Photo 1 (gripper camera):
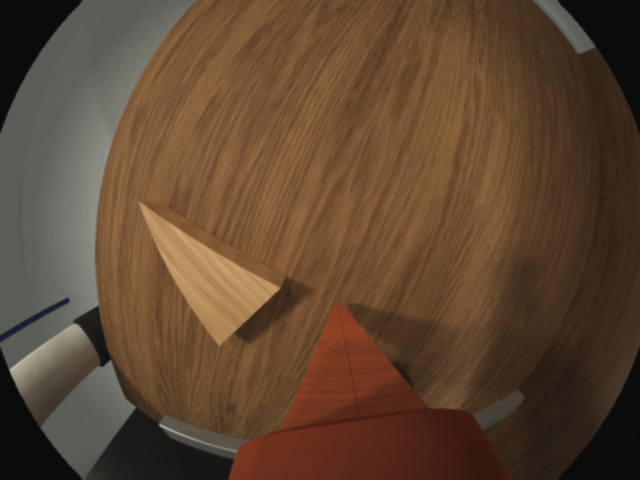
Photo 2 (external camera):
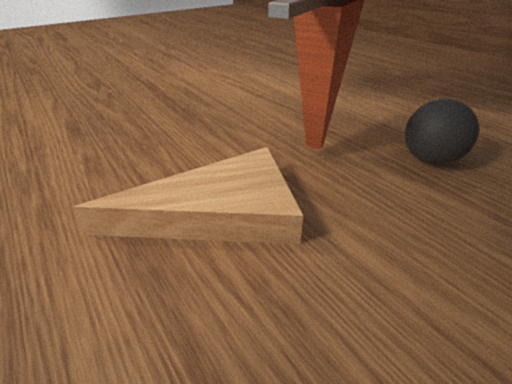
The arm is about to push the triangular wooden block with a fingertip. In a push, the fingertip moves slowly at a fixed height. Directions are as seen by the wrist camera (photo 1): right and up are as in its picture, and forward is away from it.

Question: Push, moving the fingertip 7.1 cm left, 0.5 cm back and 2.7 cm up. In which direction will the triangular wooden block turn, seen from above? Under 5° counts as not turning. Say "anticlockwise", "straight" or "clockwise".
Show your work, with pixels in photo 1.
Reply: The push goes from (337, 310) to (231, 270).
In photo 1, it goes mostly left.
The center of mass is at (209, 275).
The push's line passes above the center of mass.
Pushing left, above the center of mass, turns it counterclockwise.
Answer: anticlockwise

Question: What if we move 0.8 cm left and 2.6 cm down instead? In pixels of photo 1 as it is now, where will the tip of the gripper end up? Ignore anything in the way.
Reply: (325, 343)

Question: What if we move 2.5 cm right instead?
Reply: (373, 308)

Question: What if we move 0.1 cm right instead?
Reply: (339, 310)
